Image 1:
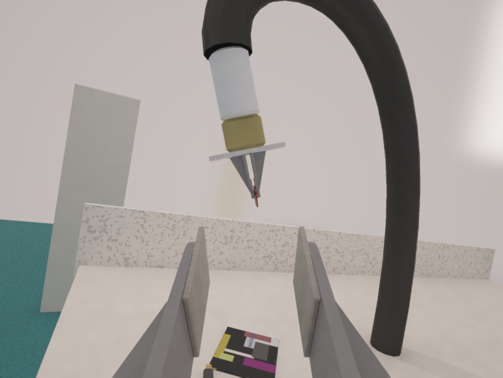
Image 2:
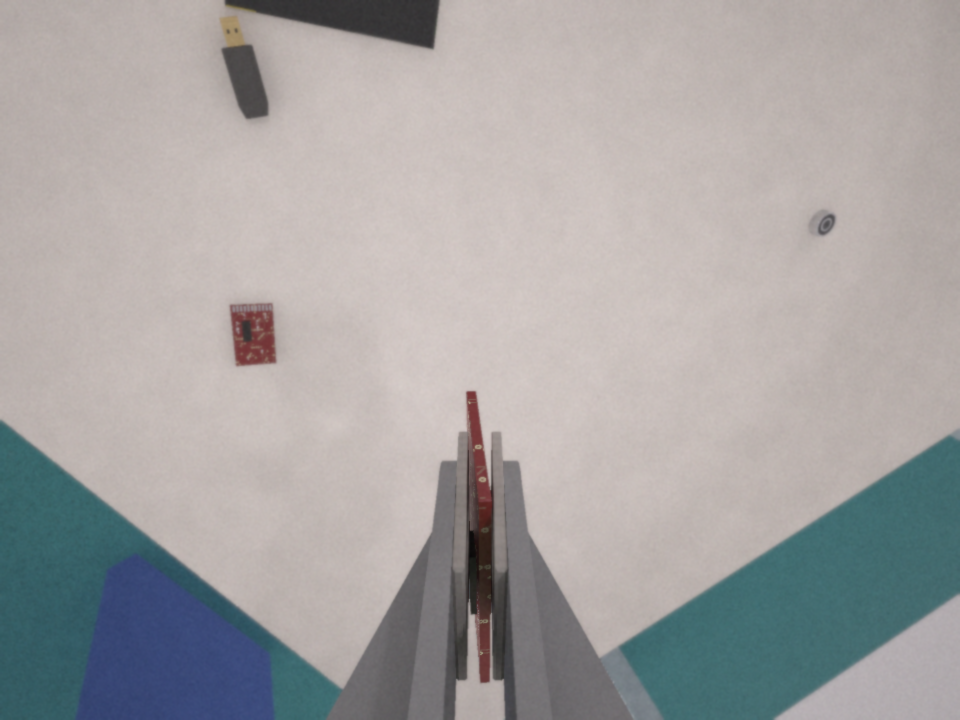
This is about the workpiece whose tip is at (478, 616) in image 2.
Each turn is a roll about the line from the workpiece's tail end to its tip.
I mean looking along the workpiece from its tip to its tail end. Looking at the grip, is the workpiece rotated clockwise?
yes
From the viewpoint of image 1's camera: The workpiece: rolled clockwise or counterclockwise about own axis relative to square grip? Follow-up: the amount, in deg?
clockwise, 5°
